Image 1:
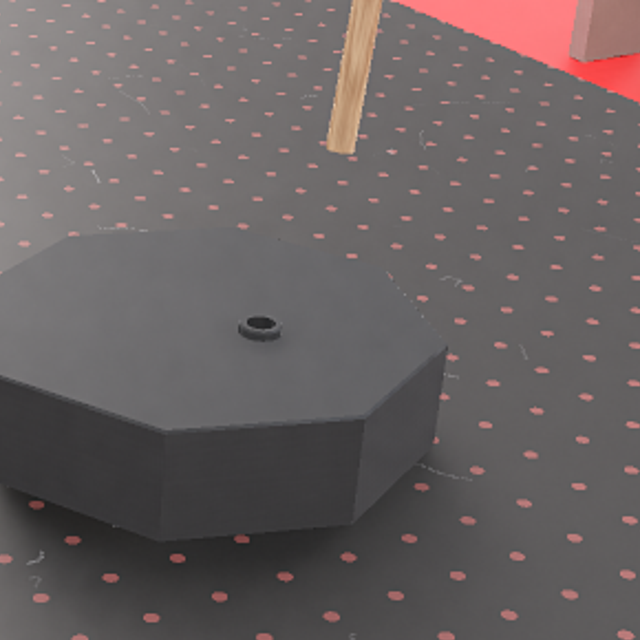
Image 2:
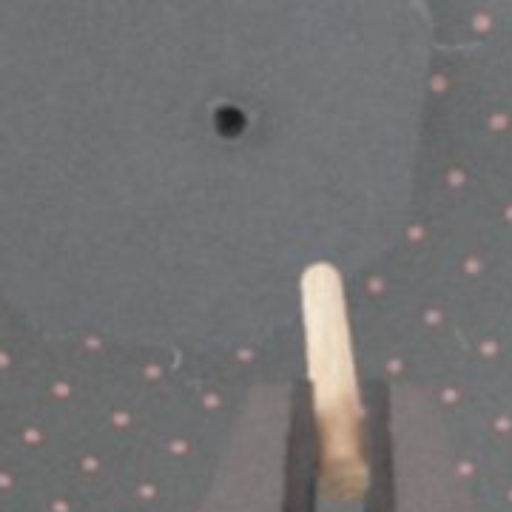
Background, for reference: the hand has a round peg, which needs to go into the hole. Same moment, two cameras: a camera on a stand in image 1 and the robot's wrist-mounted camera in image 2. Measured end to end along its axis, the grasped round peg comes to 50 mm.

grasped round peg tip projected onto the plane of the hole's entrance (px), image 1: (318, 355)
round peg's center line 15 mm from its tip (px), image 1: (356, 61)
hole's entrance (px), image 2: (229, 122)
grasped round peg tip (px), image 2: (321, 281)
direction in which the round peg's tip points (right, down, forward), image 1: [-0.12, 0.89, 0.45]
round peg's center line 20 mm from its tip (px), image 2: (328, 345)
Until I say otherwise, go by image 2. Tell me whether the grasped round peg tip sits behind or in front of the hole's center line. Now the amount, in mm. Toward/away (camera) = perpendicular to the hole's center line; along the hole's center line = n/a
6.0 mm behind
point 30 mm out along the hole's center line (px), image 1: (273, 171)
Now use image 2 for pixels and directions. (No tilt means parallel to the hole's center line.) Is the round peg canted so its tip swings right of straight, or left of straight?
Left
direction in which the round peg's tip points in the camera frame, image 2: [-0.06, -0.33, 0.94]
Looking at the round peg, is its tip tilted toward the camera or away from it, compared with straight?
away
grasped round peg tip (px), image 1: (339, 149)
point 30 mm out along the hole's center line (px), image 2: (215, 203)
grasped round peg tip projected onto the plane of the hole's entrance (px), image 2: (320, 164)
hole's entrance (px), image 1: (261, 322)
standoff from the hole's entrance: 39.2 mm
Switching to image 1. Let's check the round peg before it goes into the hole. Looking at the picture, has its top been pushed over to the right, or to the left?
Right
